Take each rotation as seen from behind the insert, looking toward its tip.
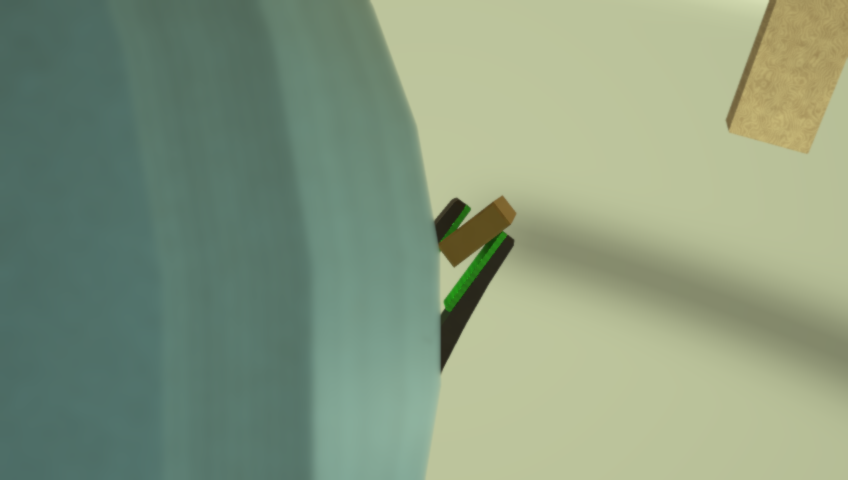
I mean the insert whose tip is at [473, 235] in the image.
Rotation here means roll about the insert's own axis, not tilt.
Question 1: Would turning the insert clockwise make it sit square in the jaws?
yes
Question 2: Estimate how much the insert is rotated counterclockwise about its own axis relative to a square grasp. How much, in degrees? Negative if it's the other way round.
15
